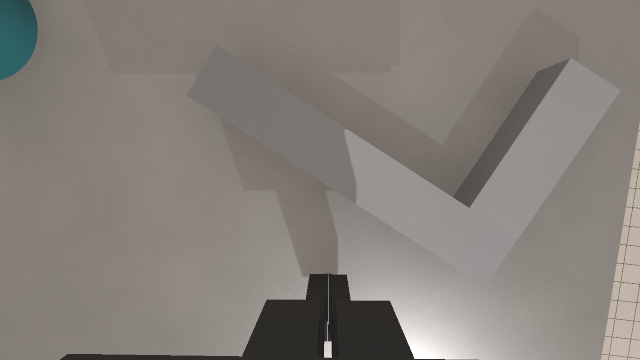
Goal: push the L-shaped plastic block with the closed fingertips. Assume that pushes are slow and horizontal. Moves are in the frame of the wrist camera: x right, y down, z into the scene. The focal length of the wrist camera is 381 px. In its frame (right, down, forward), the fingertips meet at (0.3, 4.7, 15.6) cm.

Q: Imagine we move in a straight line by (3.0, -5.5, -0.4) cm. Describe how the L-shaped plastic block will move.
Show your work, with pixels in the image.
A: The push goes from (328, 294) to (403, 160).
In the image, it goes mostly up.
The center of mass is at (408, 161).
The push's line passes through the center of mass.
Pushing up, through the center of mass, slides it with almost no turn.
Answer: It slides along with almost no turn.
